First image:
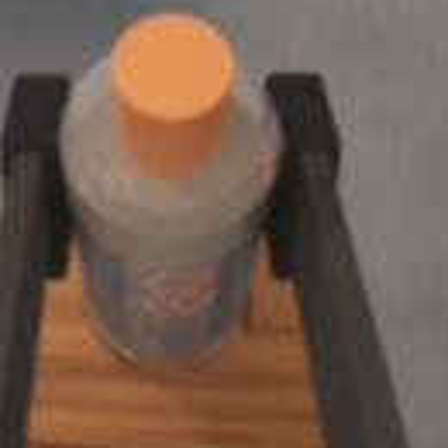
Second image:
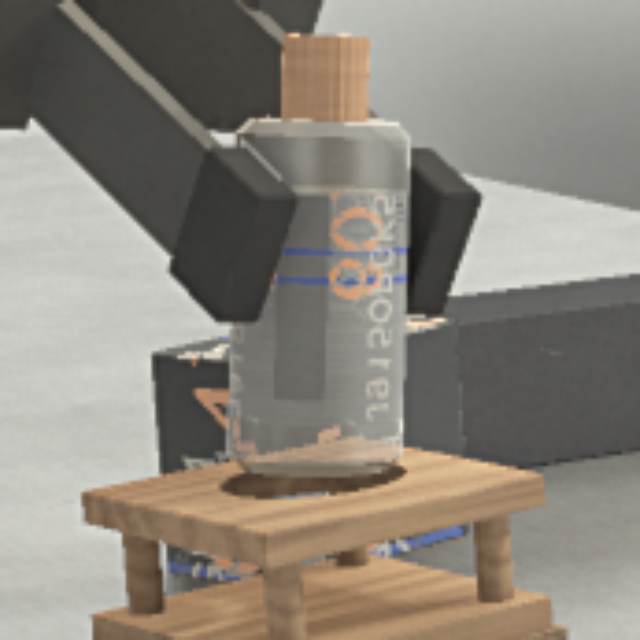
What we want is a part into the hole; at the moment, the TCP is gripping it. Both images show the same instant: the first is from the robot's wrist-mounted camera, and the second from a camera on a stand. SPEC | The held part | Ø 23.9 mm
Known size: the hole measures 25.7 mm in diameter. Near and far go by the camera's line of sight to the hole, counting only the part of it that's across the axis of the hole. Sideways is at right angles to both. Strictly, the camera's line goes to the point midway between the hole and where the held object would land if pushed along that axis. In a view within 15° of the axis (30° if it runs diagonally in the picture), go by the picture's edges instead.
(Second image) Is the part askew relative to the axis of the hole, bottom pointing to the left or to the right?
Left
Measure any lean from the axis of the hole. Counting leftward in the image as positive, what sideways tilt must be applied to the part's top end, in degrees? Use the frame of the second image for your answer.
5°
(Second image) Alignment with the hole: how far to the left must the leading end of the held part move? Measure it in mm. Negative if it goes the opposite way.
0.3
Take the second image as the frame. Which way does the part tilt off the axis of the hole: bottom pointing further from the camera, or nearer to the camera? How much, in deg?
4° nearer
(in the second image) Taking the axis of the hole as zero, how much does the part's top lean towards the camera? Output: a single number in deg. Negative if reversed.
-4
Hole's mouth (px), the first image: [167, 288]
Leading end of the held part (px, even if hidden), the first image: [165, 286]
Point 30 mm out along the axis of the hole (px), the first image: [199, 201]
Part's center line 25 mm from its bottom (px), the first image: [167, 216]
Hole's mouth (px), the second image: [313, 478]
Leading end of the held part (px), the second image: [314, 468]
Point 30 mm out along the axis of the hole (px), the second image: [298, 269]
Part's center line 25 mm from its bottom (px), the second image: [319, 292]
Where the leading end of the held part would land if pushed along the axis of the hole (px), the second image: [315, 478]
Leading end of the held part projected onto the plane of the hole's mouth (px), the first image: [164, 289]
